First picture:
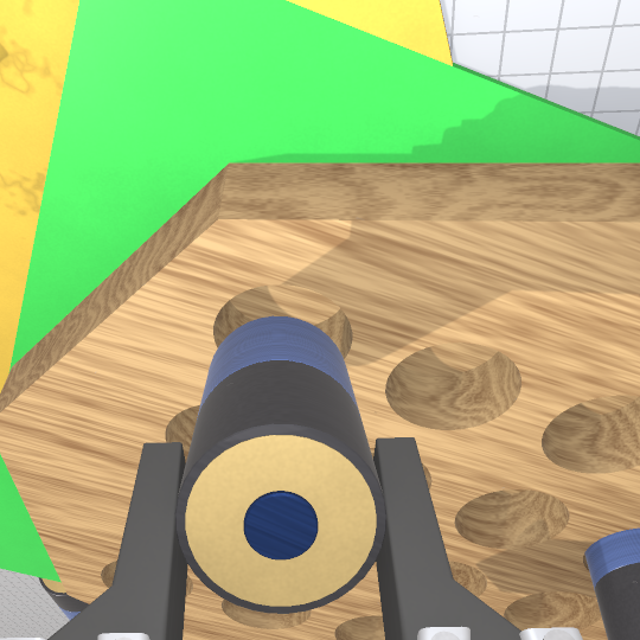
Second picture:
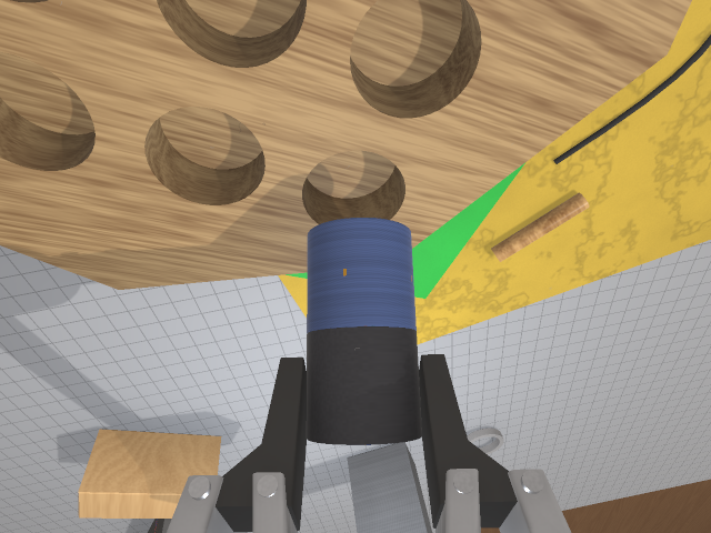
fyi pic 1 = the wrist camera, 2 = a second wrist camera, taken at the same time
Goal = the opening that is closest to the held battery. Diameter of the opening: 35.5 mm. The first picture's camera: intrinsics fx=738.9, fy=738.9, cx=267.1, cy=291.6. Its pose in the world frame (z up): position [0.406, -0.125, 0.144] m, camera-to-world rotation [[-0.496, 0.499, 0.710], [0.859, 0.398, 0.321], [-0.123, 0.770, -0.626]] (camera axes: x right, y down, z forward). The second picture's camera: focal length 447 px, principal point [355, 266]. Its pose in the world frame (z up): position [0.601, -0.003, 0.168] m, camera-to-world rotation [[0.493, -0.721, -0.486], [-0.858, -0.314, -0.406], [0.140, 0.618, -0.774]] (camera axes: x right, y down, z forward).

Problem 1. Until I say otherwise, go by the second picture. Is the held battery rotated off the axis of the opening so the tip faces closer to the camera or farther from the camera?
closer

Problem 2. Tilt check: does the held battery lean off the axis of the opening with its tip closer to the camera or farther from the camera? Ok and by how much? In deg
closer, 28 deg

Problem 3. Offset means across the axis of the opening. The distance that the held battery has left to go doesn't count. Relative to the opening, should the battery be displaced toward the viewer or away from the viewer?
Toward the viewer

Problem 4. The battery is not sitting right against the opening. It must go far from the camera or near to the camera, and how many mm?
Near to the camera, by 2.2 mm.
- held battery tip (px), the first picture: [277, 383]
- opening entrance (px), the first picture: [282, 336]
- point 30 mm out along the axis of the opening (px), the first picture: [275, 432]
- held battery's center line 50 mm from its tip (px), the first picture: [280, 488]
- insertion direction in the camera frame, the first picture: [0.07, -0.67, 0.74]
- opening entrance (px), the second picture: [354, 195]
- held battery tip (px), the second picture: [359, 234]
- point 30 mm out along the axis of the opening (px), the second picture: [362, 258]
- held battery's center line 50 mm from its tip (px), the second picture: [363, 397]
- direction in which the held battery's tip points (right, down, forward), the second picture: [-0.02, -0.97, 0.25]
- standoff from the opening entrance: 17.3 mm
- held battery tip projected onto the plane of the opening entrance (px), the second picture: [354, 200]
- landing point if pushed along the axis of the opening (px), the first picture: [281, 330]

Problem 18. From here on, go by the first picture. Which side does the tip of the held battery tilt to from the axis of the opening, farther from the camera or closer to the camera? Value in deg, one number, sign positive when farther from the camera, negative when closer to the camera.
28

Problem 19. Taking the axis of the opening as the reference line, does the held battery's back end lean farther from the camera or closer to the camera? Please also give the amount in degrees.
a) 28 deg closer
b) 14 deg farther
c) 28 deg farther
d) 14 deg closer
a
